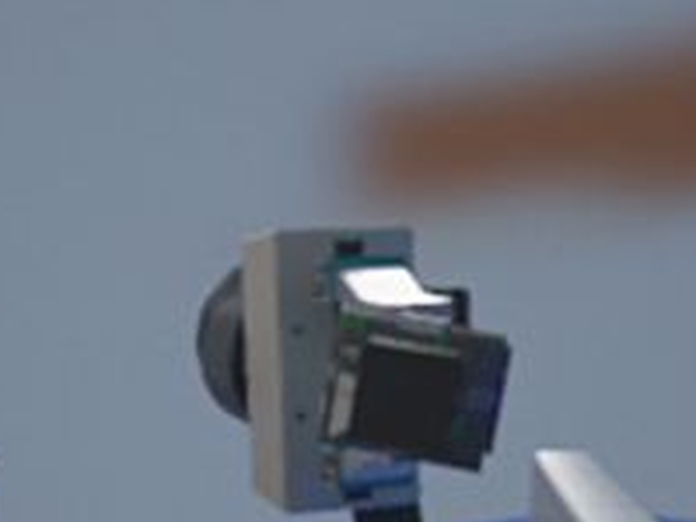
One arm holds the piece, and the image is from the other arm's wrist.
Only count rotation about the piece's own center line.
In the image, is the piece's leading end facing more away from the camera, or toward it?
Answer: toward
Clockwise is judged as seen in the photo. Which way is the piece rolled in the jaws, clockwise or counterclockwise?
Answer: clockwise
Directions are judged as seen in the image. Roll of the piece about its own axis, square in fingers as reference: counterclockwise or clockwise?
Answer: clockwise
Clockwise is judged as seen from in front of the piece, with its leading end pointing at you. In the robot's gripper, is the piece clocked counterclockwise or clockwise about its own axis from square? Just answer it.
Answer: clockwise
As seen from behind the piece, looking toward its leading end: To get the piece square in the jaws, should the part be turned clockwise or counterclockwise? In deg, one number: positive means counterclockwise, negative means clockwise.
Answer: -12
